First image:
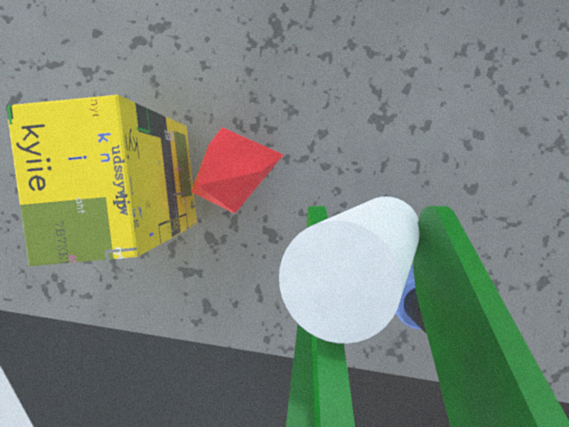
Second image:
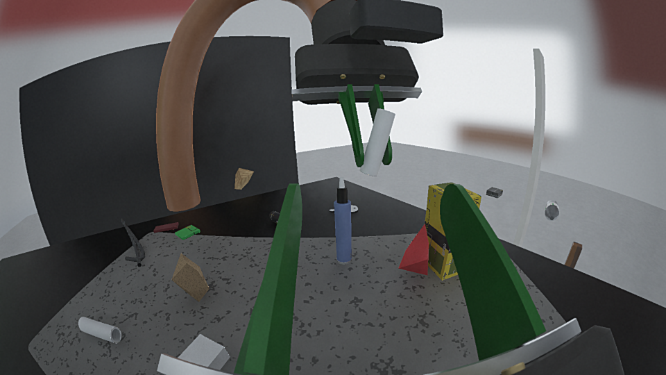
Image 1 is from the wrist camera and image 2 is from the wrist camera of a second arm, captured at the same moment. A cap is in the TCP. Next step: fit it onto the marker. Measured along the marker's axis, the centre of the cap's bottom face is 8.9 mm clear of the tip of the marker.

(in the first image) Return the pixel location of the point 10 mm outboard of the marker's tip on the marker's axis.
[464, 345]
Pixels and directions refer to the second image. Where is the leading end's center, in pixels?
[368, 173]
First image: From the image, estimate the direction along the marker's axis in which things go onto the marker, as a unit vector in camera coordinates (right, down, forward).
[0.01, -0.09, 1.00]
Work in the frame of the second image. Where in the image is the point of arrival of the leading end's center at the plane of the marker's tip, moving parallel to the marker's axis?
[368, 184]
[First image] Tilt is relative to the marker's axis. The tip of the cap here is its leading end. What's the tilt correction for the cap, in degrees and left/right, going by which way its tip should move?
18° left
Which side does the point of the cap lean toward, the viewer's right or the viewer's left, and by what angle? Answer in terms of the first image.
The viewer's right, 18°
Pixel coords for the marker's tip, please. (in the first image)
[448, 330]
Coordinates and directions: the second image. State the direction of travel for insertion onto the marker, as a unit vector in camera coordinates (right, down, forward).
[0.05, 0.95, 0.31]
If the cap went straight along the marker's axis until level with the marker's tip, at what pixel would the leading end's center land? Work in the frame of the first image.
[378, 225]
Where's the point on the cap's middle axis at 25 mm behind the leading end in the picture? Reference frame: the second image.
[377, 142]
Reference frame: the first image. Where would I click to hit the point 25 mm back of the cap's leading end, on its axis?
[369, 248]
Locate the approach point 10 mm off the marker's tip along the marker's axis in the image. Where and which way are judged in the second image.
[341, 166]
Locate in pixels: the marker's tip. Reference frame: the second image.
[341, 177]
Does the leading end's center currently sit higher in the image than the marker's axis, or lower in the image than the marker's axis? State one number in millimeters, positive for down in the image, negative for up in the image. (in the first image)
-25.5
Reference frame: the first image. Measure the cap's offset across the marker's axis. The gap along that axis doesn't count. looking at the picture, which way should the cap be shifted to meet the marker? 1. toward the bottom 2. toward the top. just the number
1
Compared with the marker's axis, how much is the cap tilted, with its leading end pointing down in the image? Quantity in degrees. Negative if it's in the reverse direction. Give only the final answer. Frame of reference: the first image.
0
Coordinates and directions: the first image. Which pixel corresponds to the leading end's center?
[386, 229]
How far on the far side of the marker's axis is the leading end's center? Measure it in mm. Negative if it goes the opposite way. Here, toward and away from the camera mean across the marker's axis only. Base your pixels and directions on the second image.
-21.4
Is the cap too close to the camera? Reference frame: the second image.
Yes.
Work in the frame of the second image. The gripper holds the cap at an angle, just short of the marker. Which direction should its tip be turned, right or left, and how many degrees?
Right, 17 degrees
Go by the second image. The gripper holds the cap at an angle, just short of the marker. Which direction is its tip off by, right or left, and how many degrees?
Left, 17 degrees
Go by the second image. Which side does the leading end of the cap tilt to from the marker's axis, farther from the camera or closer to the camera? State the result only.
closer
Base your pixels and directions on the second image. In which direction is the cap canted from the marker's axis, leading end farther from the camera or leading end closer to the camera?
closer
